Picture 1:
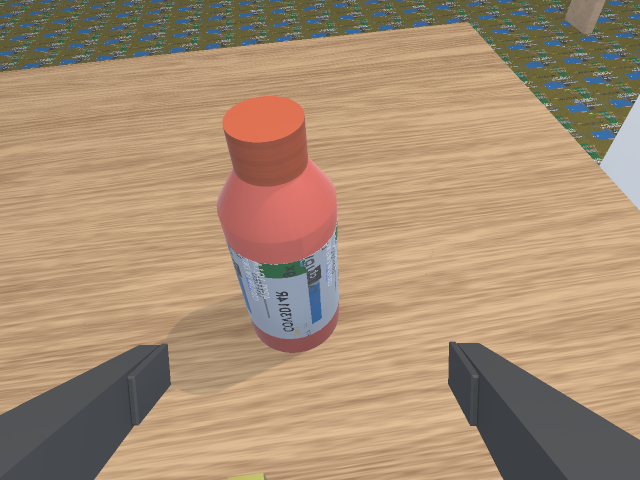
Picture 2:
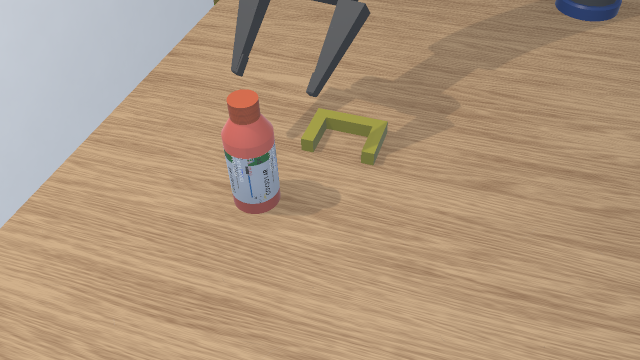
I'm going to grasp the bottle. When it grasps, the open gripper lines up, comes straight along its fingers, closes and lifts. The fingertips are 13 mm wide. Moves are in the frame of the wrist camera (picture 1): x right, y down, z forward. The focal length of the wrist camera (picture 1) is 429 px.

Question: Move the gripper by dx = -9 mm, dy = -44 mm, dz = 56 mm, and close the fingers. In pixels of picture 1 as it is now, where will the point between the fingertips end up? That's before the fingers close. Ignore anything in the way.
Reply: (289, 219)

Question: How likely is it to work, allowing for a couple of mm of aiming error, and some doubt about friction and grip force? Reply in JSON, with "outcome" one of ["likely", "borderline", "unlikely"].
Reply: {"outcome": "likely"}
